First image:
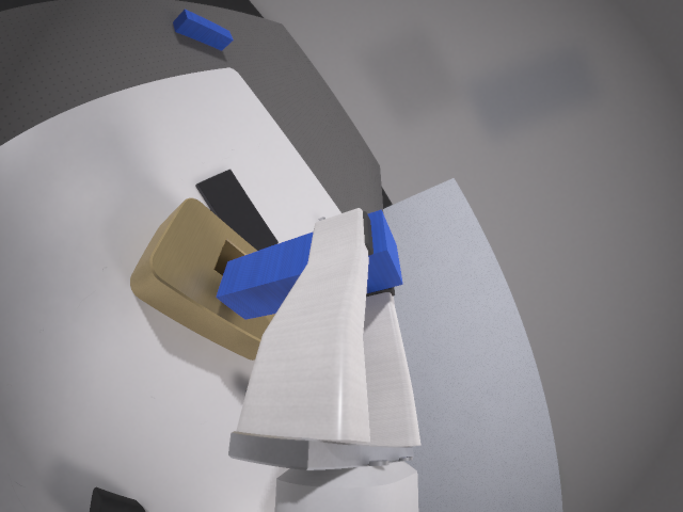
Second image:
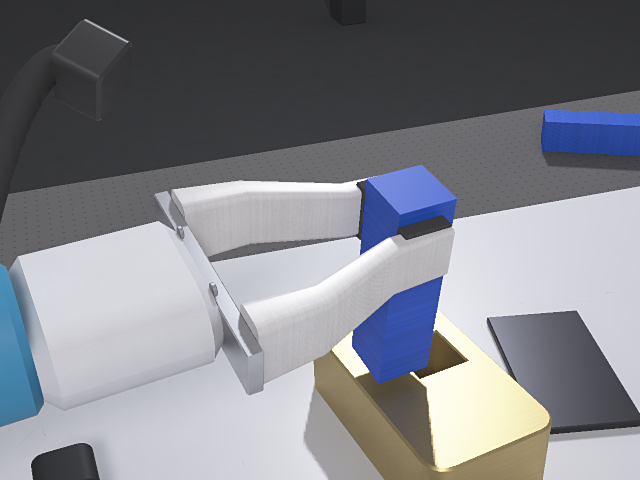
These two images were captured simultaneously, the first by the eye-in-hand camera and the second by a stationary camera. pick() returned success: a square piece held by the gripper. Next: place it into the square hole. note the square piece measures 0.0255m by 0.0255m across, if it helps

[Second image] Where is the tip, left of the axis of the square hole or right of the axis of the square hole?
left

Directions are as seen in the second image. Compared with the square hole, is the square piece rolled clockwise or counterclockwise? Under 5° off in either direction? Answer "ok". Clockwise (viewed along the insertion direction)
ok

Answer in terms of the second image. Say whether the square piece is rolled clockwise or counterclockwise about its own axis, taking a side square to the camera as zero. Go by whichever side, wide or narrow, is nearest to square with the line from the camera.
counterclockwise

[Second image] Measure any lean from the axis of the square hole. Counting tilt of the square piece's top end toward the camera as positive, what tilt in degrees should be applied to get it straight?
-7.4°

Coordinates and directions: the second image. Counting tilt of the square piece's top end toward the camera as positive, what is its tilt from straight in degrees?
7.4°

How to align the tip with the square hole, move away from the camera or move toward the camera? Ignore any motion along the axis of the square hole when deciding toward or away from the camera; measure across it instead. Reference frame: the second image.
away

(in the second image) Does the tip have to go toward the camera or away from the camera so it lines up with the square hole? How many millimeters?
away, 13.5 mm

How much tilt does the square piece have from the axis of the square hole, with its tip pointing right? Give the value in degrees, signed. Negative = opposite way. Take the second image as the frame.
-4.8

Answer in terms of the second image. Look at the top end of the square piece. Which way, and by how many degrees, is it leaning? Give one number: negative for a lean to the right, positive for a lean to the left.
-4.8°
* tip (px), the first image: (236, 290)
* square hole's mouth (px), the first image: (235, 264)
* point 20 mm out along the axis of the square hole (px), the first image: (255, 253)
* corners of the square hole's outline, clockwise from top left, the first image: (226, 239), (253, 260), (245, 290), (215, 269)
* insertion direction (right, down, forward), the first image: [-0.84, 0.35, 0.41]
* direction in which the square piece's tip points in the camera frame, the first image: [-0.91, 0.26, 0.31]
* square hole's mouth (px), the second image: (428, 353)
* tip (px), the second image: (388, 356)
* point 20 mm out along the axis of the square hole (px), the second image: (430, 319)
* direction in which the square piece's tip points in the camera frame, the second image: [-0.04, 0.78, 0.63]
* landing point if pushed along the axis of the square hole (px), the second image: (388, 369)
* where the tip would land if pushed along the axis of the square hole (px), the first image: (228, 294)
